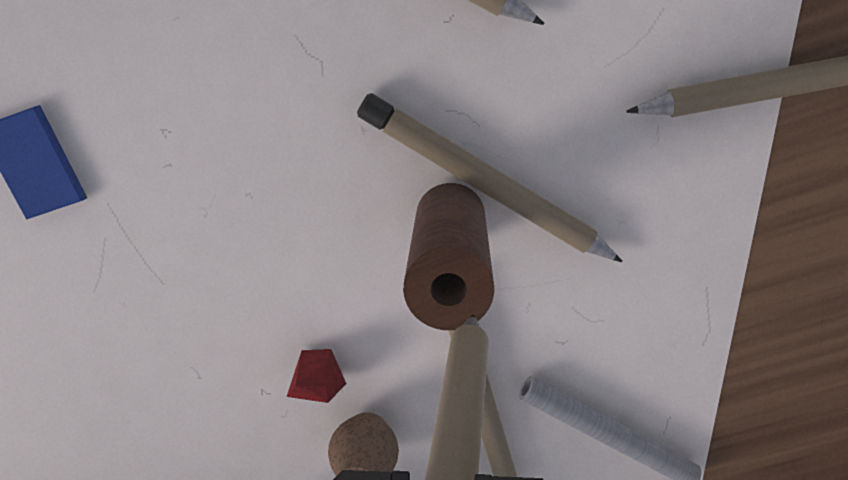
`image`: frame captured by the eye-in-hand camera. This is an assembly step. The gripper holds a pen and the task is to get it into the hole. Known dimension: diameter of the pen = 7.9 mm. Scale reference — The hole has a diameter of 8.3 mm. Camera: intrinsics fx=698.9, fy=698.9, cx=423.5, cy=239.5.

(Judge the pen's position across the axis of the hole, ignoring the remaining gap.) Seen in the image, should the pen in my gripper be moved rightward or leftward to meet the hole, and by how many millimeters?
Leftward, 5 mm
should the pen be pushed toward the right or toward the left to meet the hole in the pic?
toward the left
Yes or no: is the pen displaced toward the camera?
No
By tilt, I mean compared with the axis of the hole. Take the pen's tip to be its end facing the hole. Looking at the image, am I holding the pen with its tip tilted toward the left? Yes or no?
No
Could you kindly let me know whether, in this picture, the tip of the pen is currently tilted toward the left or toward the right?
The tip is tilted toward the right.
